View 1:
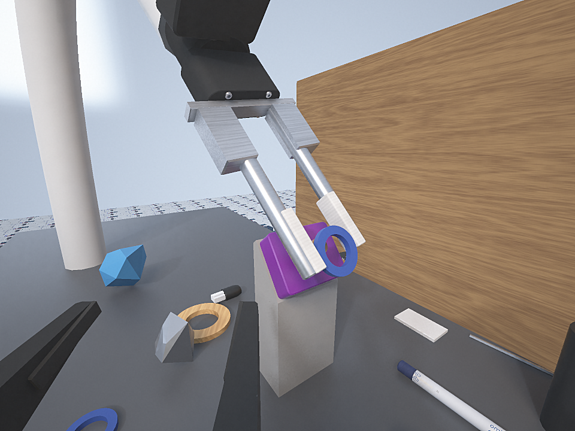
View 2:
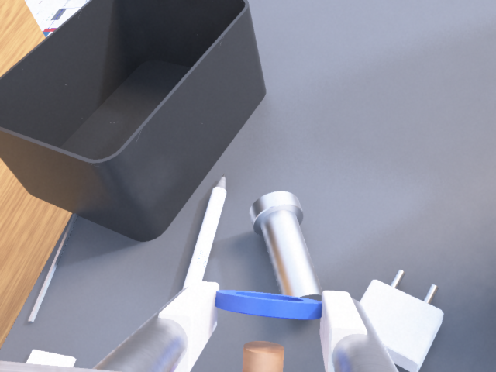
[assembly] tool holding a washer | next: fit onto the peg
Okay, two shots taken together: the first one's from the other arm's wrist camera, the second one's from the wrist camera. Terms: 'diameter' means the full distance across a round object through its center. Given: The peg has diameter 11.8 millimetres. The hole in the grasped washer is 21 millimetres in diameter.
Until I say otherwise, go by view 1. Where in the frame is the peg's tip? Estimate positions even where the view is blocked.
(320, 245)
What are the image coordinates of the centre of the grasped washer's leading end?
(333, 251)
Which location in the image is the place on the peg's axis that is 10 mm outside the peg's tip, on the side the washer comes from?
(328, 240)
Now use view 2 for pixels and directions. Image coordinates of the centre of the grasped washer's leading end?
(267, 311)
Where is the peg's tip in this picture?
(263, 347)
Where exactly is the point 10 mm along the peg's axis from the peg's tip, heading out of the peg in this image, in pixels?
(265, 312)
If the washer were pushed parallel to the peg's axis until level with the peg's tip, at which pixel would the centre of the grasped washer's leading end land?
(266, 339)
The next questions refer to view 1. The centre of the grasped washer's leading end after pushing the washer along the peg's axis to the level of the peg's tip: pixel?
(326, 255)
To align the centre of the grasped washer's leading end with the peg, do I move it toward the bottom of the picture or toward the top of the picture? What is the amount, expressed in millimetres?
7.8 mm up
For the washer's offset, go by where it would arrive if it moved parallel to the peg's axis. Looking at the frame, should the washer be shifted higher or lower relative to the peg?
Higher
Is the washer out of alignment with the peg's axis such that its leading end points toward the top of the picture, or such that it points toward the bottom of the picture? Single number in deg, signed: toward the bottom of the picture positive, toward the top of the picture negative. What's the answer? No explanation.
-8
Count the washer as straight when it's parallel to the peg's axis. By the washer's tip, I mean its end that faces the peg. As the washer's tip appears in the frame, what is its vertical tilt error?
Tip tilted up
